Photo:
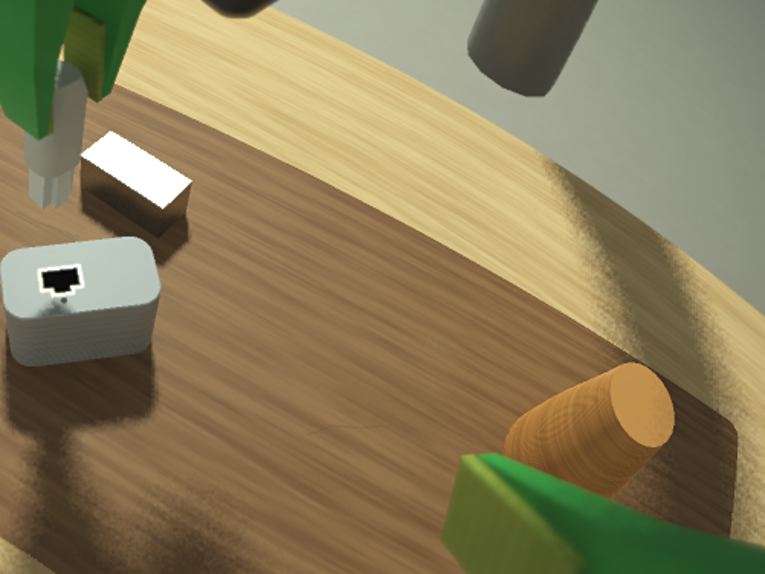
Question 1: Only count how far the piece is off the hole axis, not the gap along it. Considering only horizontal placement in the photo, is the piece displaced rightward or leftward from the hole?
It's displaced leftward.
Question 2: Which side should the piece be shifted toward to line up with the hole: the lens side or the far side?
the lens side
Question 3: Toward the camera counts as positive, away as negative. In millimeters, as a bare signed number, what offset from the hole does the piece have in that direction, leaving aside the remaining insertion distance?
-10.2
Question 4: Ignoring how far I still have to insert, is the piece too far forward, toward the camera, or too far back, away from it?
It's too far back.
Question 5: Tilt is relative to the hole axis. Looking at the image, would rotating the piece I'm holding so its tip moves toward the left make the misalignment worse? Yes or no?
Yes
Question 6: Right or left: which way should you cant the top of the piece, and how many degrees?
Left, 4 degrees
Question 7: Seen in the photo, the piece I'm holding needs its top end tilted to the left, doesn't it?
Yes
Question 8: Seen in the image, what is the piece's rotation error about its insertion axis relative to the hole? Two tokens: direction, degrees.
anticlockwise 33
